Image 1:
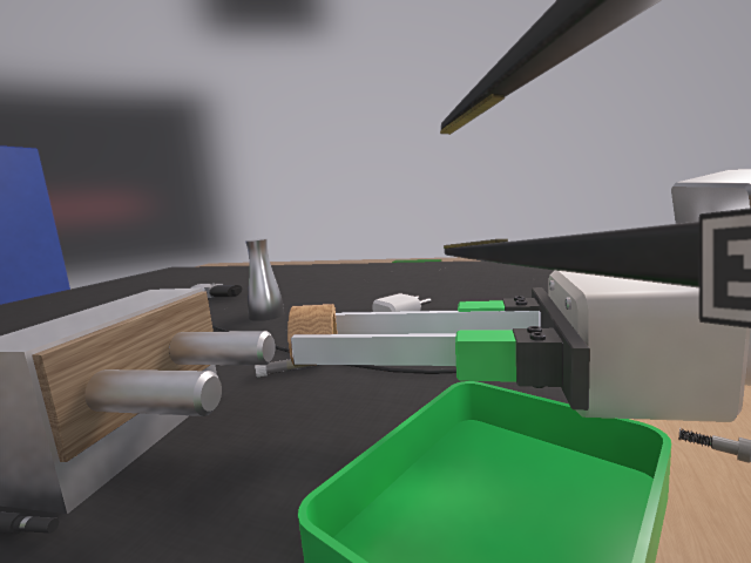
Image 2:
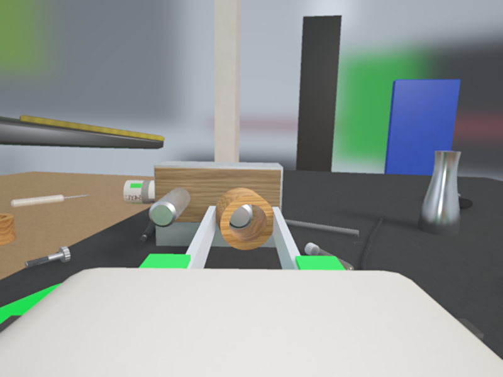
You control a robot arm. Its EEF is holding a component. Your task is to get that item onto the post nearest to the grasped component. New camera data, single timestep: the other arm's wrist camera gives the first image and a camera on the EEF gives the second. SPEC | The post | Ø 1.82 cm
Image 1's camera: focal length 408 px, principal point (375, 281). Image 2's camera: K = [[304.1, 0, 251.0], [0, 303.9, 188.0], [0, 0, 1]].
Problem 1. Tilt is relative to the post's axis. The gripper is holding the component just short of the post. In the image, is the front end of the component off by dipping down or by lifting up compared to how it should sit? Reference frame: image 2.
up

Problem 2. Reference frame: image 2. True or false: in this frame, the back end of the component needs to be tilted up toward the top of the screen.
True

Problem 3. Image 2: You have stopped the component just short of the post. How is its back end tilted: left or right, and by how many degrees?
Right, 14.0°

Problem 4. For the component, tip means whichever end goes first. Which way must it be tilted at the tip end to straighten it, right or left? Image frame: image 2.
right

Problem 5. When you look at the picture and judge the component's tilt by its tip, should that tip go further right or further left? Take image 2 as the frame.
The tip should go further right.

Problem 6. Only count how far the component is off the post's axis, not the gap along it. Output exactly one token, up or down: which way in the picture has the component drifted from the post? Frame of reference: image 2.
up
